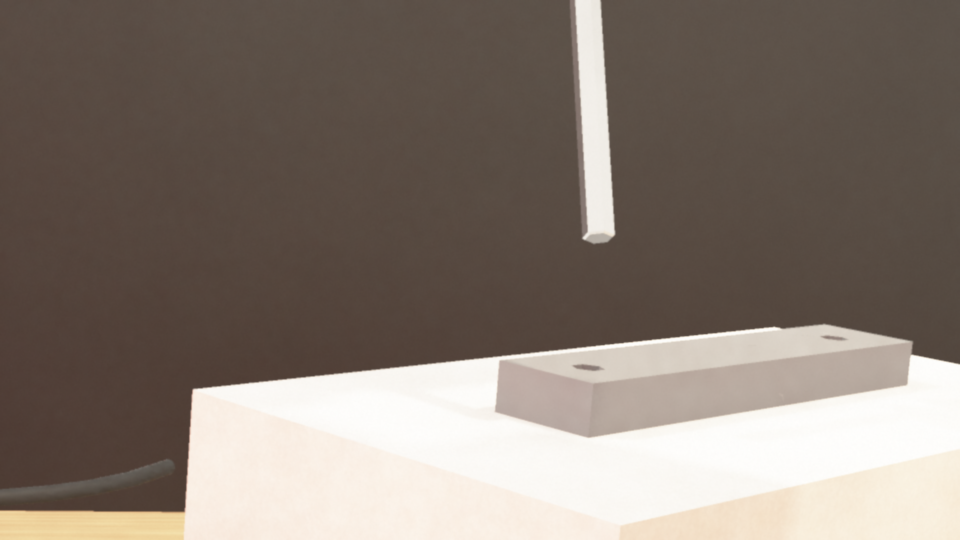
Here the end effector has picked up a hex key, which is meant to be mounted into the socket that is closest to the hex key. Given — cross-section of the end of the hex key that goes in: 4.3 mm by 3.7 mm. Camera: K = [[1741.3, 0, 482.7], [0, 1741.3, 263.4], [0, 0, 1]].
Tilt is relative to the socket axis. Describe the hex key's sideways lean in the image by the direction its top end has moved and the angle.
Left, 7.8°
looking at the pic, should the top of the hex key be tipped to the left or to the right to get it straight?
right
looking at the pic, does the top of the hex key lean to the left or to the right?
left
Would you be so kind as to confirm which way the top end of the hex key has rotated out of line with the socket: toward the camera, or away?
Away
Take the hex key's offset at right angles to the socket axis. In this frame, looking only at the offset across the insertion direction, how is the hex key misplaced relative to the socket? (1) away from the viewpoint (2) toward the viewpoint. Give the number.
2
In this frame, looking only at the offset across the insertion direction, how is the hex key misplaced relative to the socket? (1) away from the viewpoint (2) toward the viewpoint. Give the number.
2
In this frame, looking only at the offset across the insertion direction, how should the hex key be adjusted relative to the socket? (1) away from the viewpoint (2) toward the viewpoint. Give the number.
1
